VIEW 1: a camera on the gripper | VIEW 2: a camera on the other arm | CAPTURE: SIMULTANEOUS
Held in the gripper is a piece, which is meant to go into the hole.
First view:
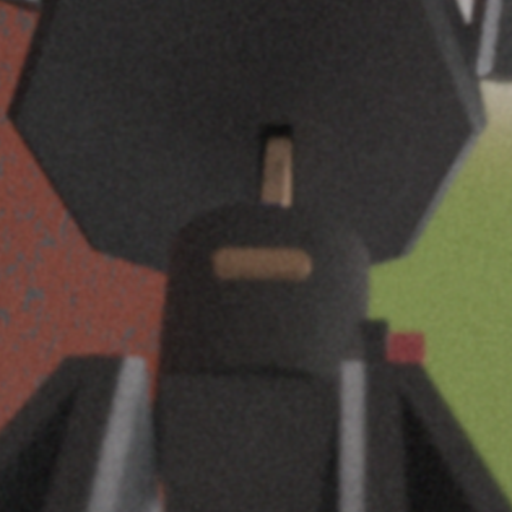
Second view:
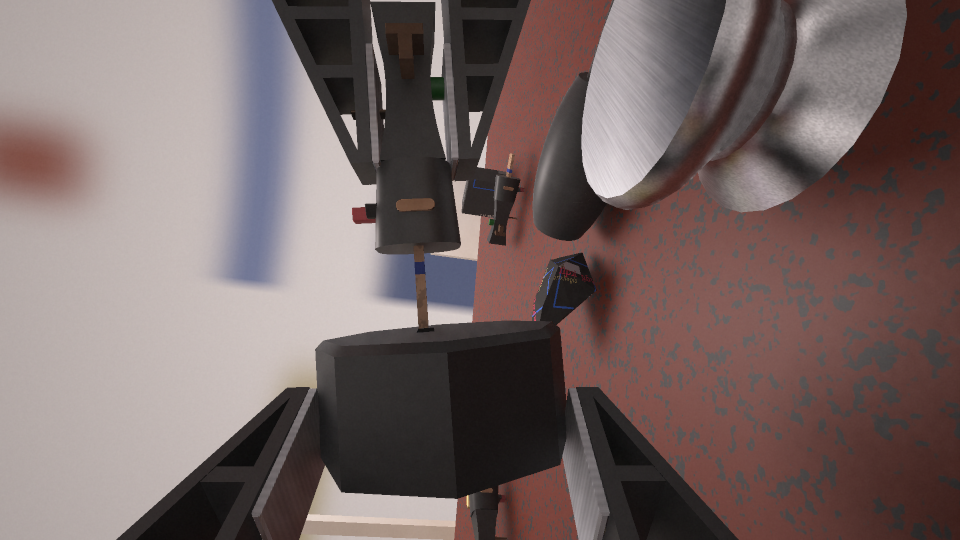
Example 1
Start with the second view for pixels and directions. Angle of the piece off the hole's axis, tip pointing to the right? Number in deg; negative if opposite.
-0.2
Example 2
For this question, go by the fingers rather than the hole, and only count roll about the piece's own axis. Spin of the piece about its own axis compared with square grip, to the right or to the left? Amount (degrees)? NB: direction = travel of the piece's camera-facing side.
0.0°
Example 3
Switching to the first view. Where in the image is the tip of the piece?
[280, 182]
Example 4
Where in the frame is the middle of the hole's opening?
[276, 175]
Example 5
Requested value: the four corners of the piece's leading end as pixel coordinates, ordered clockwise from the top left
[269, 138], [289, 139], [289, 224], [271, 223]
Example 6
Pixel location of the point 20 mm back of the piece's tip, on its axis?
[264, 344]
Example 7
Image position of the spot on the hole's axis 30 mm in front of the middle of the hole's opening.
[250, 444]
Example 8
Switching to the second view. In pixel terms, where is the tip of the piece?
[423, 326]
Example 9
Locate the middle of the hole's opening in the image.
[425, 329]
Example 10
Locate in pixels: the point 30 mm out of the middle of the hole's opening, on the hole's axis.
[415, 168]
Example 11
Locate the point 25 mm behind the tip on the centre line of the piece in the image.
[415, 192]
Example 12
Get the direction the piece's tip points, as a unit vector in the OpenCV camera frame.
[0.07, 1.00, -0.06]
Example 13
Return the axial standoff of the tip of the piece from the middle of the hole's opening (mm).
0.6
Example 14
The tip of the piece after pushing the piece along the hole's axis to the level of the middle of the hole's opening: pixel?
[424, 329]
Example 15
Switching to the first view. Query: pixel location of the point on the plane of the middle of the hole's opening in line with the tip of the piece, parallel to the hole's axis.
[280, 178]
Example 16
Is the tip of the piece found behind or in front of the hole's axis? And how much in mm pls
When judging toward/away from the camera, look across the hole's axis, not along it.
0.2 mm behind
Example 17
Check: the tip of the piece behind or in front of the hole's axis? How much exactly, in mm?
0.2 mm behind
